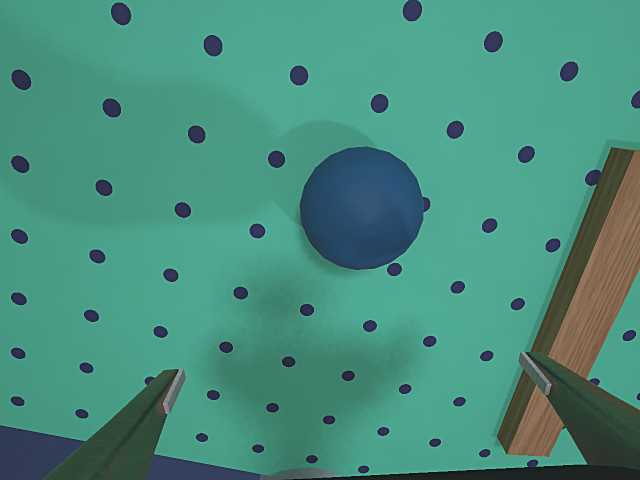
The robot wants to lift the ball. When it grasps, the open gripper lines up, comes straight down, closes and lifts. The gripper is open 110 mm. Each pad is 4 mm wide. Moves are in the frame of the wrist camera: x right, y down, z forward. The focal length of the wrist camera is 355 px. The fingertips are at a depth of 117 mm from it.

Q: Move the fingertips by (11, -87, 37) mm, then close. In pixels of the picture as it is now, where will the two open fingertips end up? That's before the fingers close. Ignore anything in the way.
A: (243, 138) and (497, 128)

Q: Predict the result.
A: The fingers miss it, and close on air.
